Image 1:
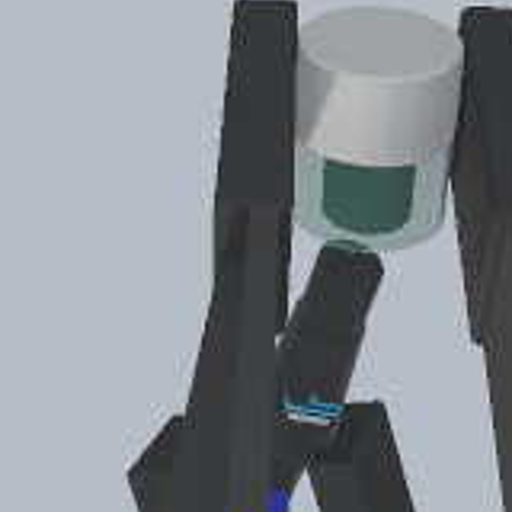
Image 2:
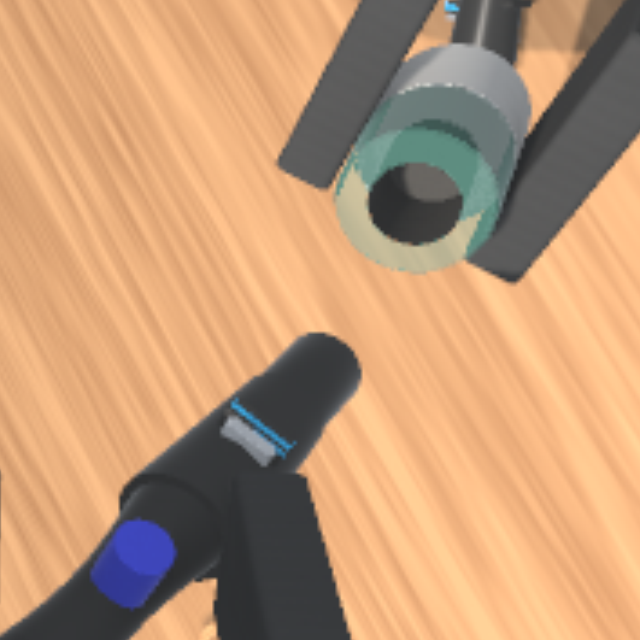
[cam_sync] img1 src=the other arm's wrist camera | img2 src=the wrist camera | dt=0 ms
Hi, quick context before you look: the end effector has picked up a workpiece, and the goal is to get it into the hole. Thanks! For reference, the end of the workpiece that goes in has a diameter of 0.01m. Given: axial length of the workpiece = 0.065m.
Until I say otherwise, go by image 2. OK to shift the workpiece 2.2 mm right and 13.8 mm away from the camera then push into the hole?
No. That move goes the wrong way. Tilt the workpiece's rear end 13° right and 2° toward the camera, pivoting on its tip. Shift the workpiece 2.2 mm right and 13.8 mm toward the camera. Then push it straight in.
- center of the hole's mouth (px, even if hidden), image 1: (366, 209)
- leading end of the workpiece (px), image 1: (352, 260)
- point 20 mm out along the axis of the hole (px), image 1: (356, 332)
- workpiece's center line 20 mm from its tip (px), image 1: (315, 357)
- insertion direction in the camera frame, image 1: [0.01, -0.87, -0.49]
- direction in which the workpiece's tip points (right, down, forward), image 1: [0.23, -0.80, -0.55]
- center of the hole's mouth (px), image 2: (414, 204)
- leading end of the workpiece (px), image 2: (325, 366)
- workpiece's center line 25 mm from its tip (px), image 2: (223, 475)
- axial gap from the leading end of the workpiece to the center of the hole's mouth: 18.2 mm
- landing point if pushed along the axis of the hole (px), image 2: (359, 287)
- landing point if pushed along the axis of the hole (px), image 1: (360, 153)
